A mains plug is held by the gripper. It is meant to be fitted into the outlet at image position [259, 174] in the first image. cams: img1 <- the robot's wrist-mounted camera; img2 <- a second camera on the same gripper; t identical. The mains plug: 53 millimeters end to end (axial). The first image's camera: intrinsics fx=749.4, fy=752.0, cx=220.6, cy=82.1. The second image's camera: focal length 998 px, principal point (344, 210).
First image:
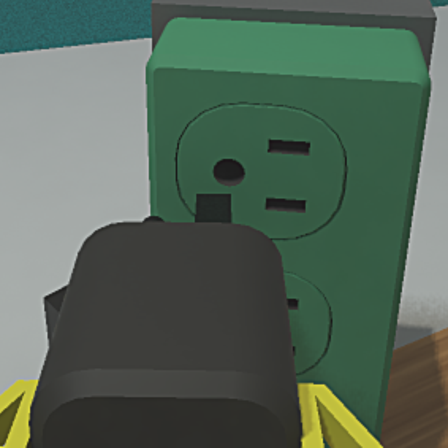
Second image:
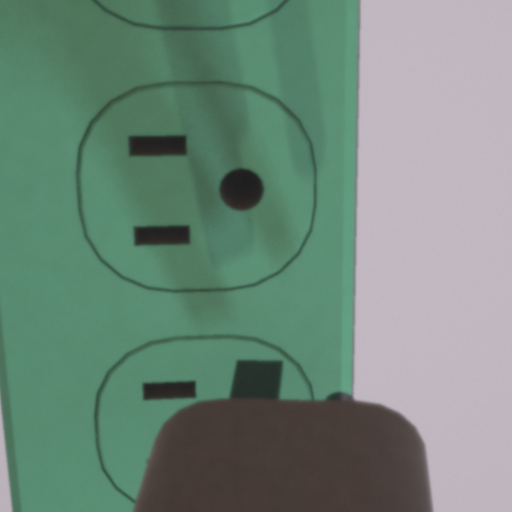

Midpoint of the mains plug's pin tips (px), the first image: (185, 225)
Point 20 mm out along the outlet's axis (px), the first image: (251, 239)
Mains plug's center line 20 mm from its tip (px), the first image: (179, 294)
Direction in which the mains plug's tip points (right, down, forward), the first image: [0.00, -0.37, 0.93]
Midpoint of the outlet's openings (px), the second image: (206, 427)
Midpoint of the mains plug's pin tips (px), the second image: (297, 403)
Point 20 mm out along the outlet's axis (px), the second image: (203, 508)
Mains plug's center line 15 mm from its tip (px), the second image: (292, 469)
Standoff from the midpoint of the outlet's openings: 7.5 mm
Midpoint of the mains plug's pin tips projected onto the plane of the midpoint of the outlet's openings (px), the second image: (294, 378)
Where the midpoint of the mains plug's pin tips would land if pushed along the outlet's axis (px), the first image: (191, 203)

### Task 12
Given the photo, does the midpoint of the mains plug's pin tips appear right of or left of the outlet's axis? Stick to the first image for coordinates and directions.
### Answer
Left

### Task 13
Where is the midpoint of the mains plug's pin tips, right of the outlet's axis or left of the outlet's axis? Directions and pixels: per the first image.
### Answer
Left

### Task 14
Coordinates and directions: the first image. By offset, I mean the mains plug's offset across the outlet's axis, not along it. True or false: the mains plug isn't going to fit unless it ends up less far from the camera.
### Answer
True

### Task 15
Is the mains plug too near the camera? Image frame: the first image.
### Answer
No

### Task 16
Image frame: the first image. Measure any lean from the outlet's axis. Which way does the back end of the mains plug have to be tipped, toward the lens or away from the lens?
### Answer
Away from the lens

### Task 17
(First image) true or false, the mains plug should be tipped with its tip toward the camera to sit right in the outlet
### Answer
true

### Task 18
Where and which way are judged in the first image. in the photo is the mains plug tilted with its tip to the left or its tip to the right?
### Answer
left

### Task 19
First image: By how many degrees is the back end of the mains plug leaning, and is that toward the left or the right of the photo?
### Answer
5.9°, toward the right.

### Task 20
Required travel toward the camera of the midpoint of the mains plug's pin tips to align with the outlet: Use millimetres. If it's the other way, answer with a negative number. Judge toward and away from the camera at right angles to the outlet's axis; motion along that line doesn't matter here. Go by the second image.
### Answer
-7.2
